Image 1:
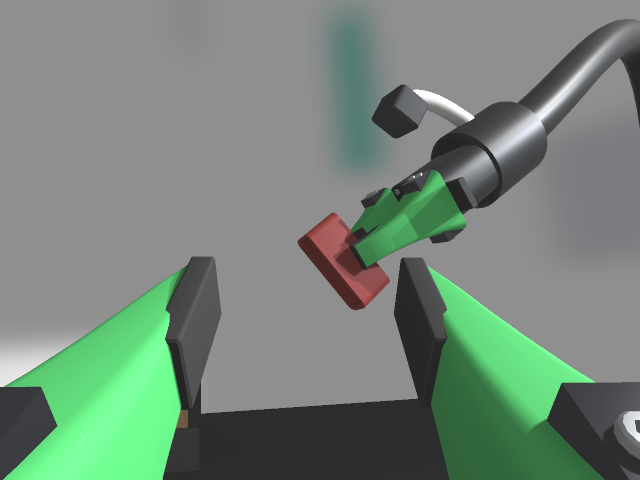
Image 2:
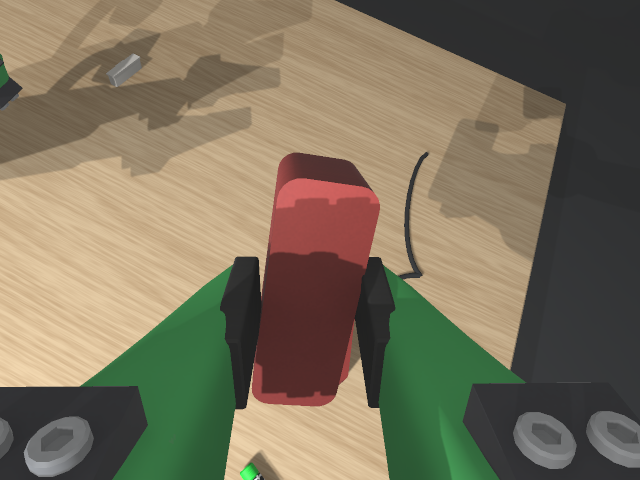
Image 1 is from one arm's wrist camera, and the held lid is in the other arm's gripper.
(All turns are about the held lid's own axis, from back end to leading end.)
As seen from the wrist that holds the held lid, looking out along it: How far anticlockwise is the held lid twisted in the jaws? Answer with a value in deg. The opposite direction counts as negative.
-9
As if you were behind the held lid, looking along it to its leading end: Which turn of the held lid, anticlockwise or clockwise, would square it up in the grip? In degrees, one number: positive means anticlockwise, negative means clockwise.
9
